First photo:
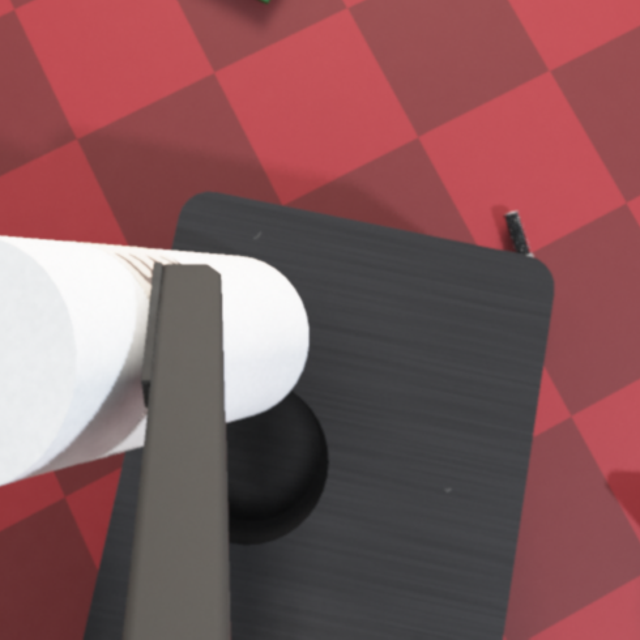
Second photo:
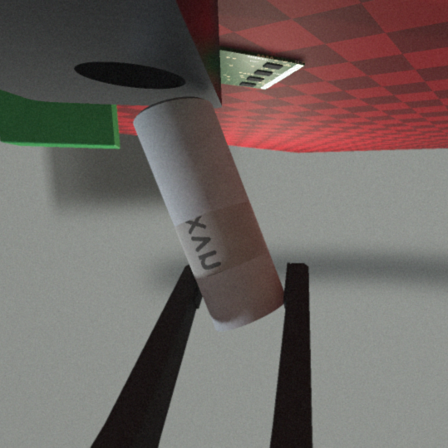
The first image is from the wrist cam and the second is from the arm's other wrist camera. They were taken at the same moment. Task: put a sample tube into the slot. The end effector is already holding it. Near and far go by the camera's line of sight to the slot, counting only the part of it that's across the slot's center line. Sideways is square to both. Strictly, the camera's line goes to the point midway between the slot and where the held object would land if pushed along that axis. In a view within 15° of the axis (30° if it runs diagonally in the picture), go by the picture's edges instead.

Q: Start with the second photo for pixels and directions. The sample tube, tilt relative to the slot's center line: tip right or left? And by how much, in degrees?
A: 16 degrees left
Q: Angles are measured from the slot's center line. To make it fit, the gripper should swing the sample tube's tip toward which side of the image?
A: Right
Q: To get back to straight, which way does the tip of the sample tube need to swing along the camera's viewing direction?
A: Toward the camera
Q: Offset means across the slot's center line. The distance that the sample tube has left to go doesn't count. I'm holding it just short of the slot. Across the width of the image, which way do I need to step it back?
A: To the left.
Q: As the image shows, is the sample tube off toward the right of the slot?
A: Yes
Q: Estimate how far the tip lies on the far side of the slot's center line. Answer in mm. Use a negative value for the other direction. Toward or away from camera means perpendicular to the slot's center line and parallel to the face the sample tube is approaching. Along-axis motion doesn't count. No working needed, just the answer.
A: +14.7
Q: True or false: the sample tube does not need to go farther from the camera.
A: True
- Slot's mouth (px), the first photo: (248, 460)
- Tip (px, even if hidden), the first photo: (236, 335)
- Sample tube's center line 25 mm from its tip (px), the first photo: (156, 343)
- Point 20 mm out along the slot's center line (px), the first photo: (244, 471)
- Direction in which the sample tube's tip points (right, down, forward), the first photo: [0.33, 0.13, 0.93]
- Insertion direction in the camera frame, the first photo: [-0.01, 0.22, 0.98]
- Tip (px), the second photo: (173, 112)
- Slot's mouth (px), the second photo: (133, 77)
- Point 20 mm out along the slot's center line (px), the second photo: (140, 164)
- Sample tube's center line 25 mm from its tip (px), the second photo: (206, 195)
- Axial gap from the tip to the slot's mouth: 5.0 mm
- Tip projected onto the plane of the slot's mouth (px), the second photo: (172, 94)
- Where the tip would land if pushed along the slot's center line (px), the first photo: (237, 337)
